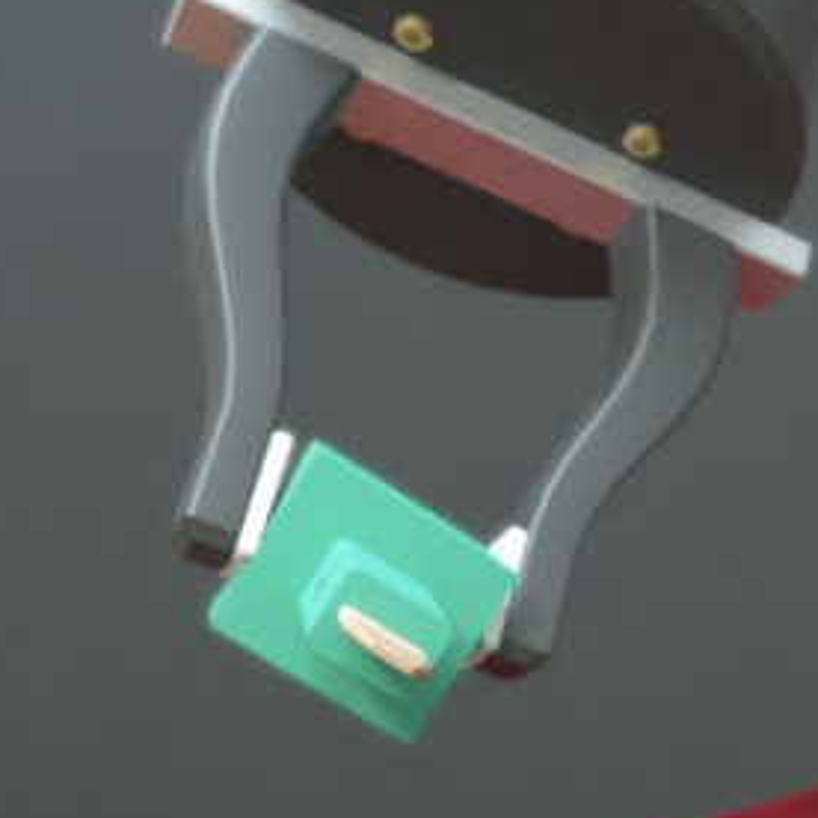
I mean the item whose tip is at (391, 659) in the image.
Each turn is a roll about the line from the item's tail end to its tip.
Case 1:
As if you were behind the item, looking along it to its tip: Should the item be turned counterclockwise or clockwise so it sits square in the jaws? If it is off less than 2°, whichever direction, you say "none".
Clockwise

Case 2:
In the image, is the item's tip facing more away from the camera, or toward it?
Toward

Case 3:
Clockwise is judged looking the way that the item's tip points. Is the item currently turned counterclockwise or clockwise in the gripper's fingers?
Counterclockwise
